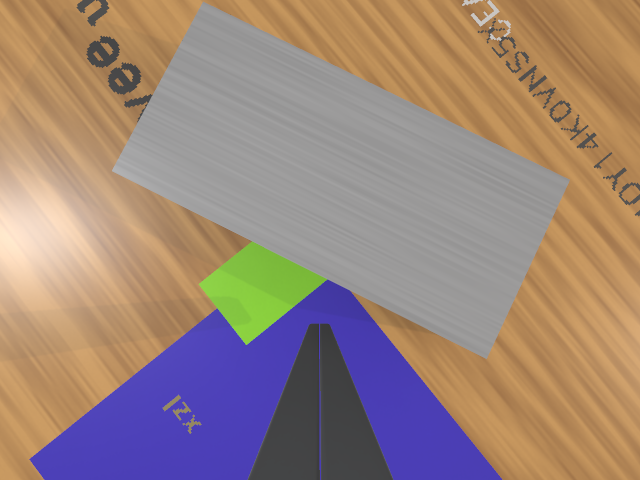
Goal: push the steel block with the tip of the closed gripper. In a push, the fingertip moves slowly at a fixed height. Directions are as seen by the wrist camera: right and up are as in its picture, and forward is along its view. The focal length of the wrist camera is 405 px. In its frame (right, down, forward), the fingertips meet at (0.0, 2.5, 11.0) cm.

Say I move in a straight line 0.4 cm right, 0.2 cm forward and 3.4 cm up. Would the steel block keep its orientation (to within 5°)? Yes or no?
Yes

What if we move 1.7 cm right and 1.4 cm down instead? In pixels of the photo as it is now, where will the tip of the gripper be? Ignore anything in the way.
(382, 385)

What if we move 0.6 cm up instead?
(319, 312)

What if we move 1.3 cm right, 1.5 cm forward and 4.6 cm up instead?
(362, 173)

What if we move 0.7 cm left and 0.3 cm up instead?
(292, 320)

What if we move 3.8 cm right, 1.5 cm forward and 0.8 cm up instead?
(444, 294)

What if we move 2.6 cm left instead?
(221, 333)

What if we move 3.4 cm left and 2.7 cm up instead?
(192, 233)
